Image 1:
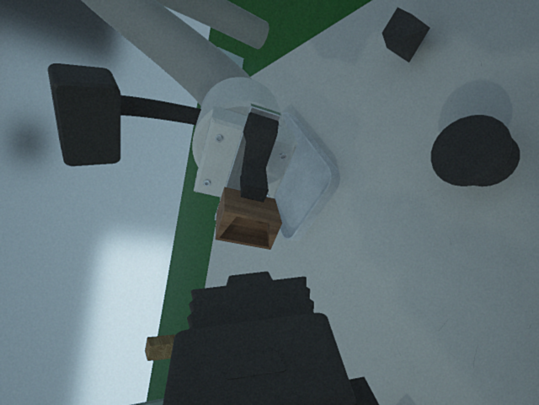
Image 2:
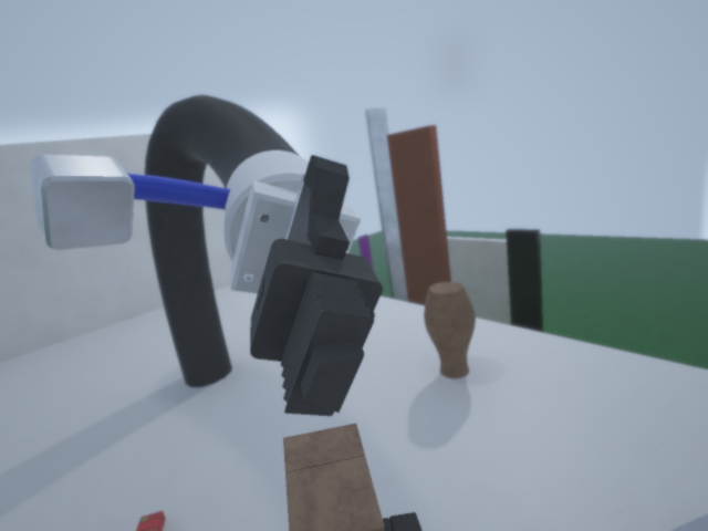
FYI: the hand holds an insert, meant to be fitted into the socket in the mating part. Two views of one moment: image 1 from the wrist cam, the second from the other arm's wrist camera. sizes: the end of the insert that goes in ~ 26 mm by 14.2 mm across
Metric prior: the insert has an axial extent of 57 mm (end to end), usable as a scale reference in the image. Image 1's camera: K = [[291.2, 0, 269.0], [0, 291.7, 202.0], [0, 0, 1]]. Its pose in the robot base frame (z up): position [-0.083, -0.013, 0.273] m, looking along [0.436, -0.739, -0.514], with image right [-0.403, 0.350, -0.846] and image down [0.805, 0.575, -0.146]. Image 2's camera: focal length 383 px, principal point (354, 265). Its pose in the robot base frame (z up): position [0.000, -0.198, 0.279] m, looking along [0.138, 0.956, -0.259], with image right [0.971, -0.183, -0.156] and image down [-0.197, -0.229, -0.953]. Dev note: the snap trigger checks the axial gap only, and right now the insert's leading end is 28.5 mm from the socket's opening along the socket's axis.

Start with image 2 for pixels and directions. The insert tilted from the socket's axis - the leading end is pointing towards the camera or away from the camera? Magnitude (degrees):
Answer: Away, 1 degree
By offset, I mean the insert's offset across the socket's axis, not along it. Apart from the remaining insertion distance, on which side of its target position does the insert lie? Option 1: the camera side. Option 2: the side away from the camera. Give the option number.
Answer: 2
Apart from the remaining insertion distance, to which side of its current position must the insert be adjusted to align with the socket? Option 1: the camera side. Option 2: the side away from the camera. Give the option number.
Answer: 1
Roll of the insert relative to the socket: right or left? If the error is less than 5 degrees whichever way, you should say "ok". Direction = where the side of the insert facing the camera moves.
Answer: Right
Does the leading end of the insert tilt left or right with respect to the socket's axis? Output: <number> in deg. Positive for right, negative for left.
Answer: 1
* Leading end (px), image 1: (249, 284)
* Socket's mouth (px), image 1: (248, 231)
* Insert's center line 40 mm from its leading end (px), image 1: (258, 382)
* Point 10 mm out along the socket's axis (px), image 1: (250, 244)
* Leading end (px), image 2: (331, 384)
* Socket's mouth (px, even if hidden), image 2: (324, 469)
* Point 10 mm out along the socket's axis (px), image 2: (318, 436)
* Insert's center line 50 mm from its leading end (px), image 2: (311, 300)
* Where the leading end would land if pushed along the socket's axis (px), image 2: (350, 464)
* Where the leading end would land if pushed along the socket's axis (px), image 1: (245, 242)
